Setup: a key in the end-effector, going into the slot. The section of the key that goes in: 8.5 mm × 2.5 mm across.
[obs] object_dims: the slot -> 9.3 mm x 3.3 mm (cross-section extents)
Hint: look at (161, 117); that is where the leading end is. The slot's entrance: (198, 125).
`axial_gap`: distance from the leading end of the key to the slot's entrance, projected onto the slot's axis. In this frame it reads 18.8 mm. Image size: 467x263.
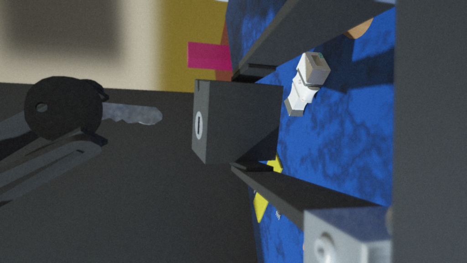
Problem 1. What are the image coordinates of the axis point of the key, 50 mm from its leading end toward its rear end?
(34, 107)
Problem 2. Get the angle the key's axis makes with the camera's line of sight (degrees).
76 deg
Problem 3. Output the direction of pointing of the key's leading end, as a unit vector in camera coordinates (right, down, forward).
[0.87, 0.05, 0.48]
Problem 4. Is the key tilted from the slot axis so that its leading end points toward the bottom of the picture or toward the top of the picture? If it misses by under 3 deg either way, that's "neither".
down
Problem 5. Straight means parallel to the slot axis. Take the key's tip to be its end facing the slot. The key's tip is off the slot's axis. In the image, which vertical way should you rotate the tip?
Up
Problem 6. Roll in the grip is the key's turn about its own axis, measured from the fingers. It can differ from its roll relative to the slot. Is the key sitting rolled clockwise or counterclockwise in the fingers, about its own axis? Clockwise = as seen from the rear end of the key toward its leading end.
clockwise
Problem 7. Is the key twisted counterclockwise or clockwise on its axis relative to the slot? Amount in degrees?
counterclockwise, 18 deg
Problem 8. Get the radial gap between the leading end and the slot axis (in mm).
4.2 mm
